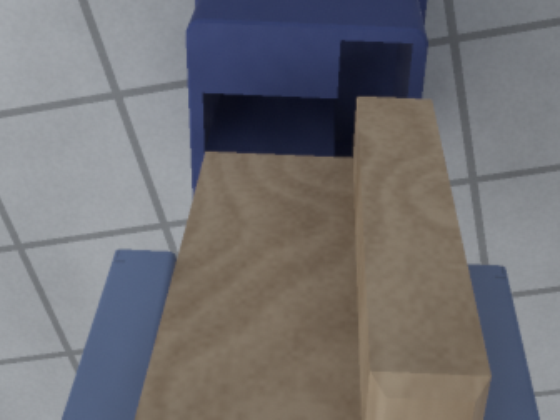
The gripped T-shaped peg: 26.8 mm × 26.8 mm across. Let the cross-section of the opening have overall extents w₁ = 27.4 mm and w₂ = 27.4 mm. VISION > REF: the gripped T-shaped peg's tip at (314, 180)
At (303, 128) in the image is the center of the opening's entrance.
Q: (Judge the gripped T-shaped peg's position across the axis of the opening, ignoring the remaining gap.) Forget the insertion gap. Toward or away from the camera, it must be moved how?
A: Toward the camera

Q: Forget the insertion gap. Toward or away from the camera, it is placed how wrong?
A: Too far away from the camera

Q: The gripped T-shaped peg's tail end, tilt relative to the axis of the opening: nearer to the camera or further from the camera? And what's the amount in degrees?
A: 0°
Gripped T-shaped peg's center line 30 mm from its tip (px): (305, 384)
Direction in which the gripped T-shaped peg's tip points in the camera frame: [0.02, -0.43, 0.90]
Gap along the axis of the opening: 9.5 mm
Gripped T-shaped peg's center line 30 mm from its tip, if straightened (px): (305, 384)
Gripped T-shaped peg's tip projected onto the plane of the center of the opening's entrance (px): (315, 138)
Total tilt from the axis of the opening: 0°
